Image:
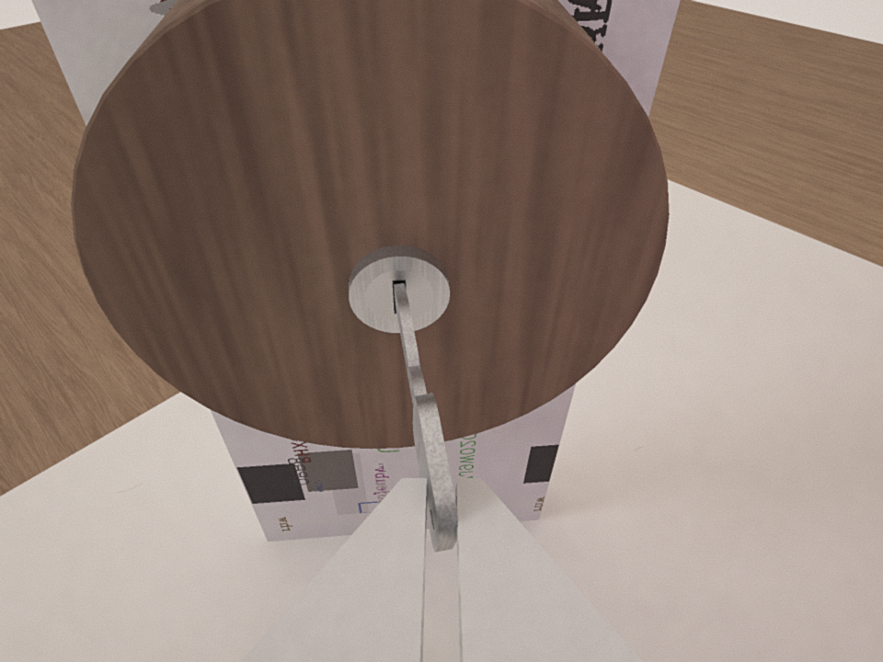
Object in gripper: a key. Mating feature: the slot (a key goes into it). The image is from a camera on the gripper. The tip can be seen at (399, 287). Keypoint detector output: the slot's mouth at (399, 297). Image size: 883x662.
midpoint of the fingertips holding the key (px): (441, 486)
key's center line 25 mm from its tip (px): (419, 397)
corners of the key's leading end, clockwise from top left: (393, 284), (404, 283), (404, 290), (394, 291)
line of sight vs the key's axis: 58.0°
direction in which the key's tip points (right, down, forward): [-0.19, -0.87, 0.45]
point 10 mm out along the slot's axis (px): (401, 329)
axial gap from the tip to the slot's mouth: 1.6 mm
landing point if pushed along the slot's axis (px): (398, 282)

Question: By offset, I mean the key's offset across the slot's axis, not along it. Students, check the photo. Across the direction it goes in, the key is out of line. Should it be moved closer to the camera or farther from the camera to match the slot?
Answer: Farther

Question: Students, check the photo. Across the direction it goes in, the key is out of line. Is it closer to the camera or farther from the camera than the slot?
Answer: Closer

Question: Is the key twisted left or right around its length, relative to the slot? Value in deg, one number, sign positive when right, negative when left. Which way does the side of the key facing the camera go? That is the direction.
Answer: 0.0

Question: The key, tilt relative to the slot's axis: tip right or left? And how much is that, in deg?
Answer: 5.9° left

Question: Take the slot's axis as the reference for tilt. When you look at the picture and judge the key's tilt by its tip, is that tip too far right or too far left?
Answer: The tip is too far left.

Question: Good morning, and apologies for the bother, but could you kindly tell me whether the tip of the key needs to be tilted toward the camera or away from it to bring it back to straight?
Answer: Away

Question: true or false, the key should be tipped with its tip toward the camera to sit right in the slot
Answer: false

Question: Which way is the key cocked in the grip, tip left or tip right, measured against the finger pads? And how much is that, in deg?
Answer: 10.8° left
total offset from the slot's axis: 4.0 mm
